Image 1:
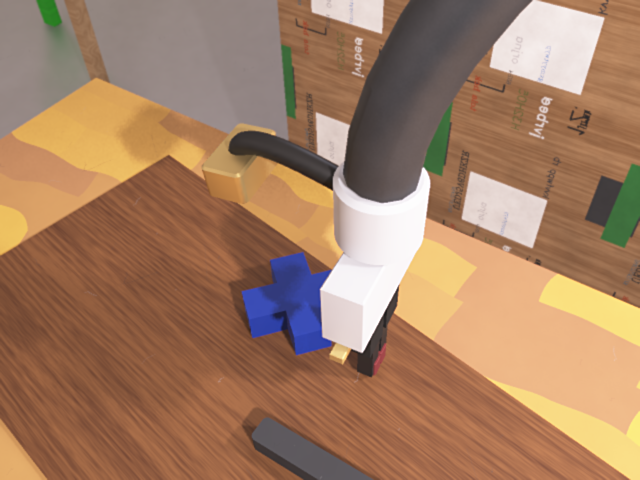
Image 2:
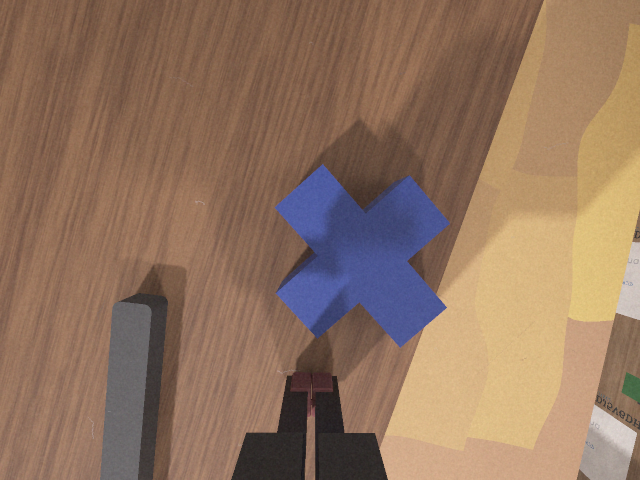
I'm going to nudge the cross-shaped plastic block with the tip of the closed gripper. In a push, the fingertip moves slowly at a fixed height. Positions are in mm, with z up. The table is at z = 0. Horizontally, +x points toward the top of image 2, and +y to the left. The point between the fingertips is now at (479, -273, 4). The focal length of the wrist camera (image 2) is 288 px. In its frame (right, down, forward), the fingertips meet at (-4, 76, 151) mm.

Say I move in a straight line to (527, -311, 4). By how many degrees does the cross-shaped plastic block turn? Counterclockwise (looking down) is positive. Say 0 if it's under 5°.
21
